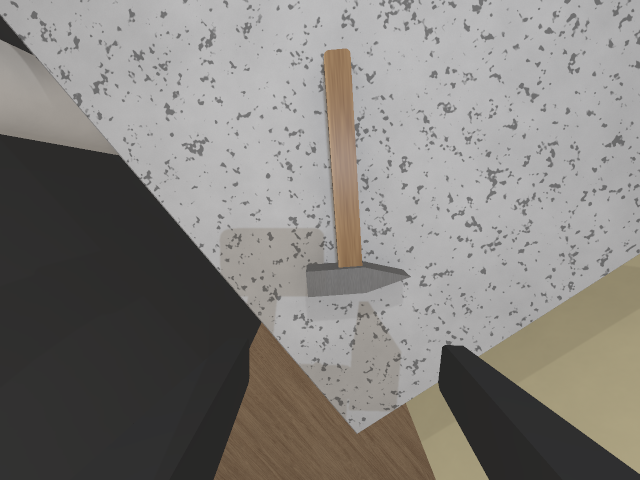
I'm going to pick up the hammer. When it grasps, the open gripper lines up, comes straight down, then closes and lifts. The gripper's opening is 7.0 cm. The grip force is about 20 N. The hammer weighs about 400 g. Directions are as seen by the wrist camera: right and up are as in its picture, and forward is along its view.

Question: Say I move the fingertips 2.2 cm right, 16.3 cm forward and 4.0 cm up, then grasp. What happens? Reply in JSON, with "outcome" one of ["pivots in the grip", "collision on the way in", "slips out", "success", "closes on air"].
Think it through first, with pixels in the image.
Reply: Open fingertips: [315, 243] and [388, 246]
Their height above the table: 0.8 cm
Way in: clear.
The fingers overlap it by 1.1 cm from their tips.
Width at the pads: 2.2 cm
Once gripped, the pads press on it head-on.
Weight: about 400 g
Center of mass: [346, 265], 2.0 cm horizontally from the middle of where it's gripped
The pads can hold that.
Answer: {"outcome": "success"}

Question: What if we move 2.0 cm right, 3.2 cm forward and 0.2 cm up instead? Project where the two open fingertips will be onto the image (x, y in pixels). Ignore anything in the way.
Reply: [308, 326] and [453, 330]

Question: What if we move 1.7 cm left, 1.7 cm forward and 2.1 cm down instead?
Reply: [219, 390] and [383, 395]
